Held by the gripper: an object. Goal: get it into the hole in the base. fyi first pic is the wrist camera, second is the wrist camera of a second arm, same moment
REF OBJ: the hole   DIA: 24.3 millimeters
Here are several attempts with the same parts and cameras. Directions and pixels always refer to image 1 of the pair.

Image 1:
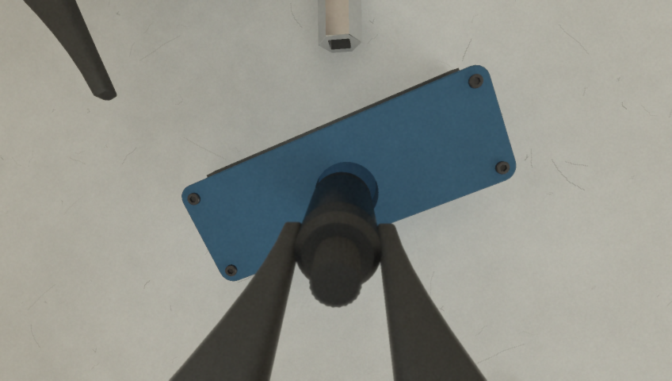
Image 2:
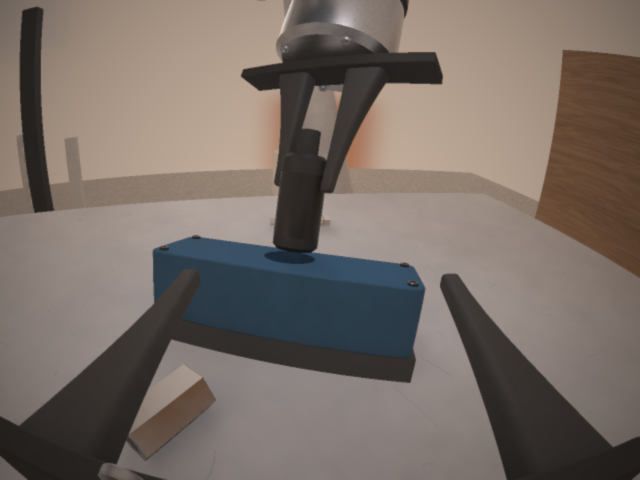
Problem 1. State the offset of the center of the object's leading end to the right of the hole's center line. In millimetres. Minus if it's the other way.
-1.7
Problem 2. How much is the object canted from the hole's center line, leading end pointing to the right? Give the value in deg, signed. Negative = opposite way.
-0.1
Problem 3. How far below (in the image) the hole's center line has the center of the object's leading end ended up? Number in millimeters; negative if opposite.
1.1
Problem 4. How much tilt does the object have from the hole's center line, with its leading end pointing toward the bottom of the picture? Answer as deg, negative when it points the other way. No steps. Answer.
-3.5
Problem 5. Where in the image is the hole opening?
(346, 193)
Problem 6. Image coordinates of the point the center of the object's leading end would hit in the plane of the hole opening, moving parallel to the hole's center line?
(342, 196)
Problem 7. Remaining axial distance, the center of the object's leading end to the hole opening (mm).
4.0 mm

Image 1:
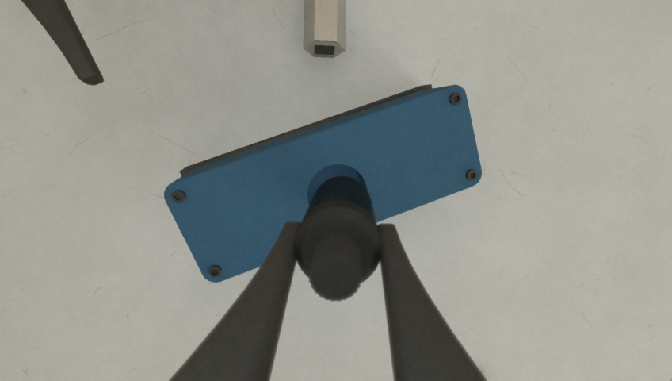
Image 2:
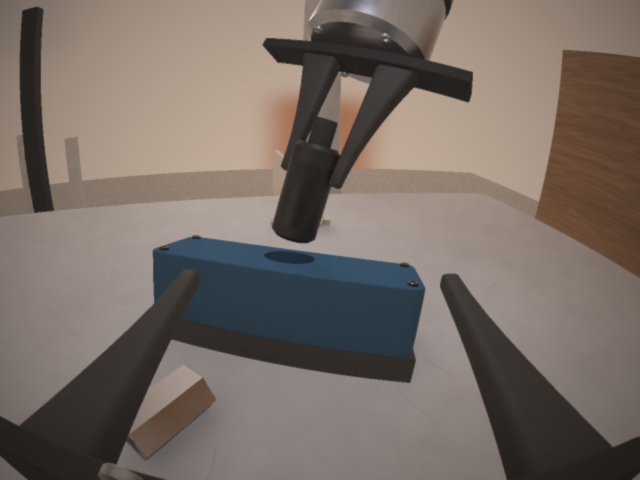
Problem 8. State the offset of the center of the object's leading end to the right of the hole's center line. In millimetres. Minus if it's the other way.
0.0
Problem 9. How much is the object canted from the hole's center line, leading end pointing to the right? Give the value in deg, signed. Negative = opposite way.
11.9
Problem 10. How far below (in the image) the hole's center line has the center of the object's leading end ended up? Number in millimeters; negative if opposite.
1.0
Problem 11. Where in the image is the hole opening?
(337, 194)
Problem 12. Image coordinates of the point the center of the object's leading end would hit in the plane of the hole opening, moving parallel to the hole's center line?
(337, 196)
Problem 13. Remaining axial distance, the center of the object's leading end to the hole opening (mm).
9.9 mm

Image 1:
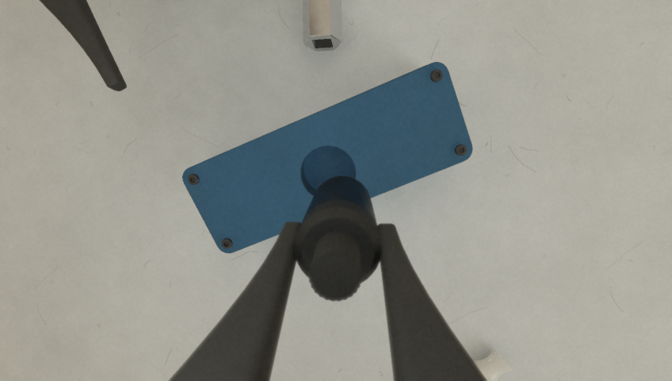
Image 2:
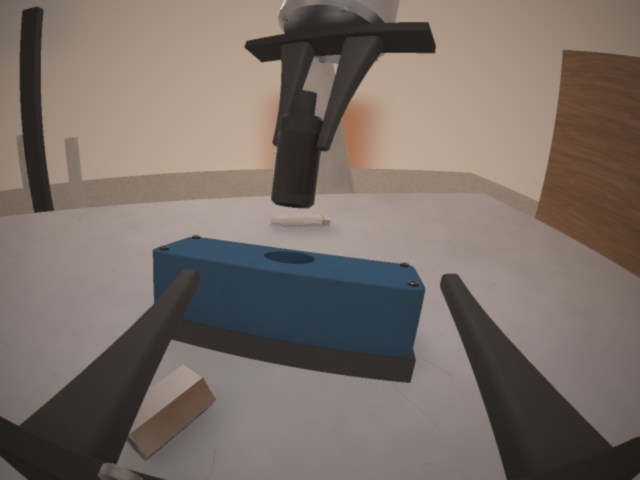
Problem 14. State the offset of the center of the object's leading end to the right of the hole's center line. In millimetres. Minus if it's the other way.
6.0
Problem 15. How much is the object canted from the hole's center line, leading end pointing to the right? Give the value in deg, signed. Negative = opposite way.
1.7
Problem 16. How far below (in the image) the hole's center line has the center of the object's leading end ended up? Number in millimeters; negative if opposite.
6.9
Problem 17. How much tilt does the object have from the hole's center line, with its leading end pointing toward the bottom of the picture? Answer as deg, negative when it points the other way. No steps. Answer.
0.1
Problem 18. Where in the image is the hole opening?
(328, 173)
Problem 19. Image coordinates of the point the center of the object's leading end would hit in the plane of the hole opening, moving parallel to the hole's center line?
(341, 189)
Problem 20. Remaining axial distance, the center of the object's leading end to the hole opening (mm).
23.6 mm
